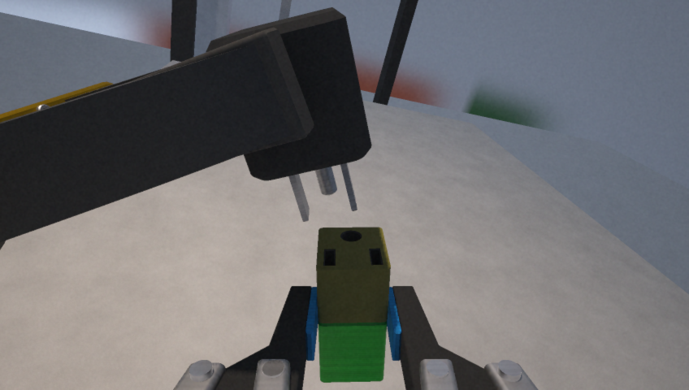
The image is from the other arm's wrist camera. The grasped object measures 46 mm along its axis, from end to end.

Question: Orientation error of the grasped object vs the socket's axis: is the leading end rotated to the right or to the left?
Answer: right
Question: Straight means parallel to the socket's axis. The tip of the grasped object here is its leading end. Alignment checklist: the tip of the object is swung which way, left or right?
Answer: right
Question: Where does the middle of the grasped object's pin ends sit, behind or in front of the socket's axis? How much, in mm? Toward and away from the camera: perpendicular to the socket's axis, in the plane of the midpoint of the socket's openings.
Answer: 0.4 mm behind
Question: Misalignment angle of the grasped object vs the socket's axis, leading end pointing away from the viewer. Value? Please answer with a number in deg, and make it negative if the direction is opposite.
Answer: 2
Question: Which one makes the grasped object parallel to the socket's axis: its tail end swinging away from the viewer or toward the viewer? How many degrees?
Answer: 2 degrees away
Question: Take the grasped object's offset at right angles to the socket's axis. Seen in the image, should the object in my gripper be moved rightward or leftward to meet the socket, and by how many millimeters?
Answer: Rightward, 6.1 mm
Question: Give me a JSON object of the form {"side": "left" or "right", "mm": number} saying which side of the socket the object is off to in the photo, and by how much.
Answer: {"side": "left", "mm": 6.1}
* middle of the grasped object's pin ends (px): (329, 201)
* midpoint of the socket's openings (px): (351, 246)
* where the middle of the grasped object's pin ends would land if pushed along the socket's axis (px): (330, 245)
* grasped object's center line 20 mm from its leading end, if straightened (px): (328, 130)
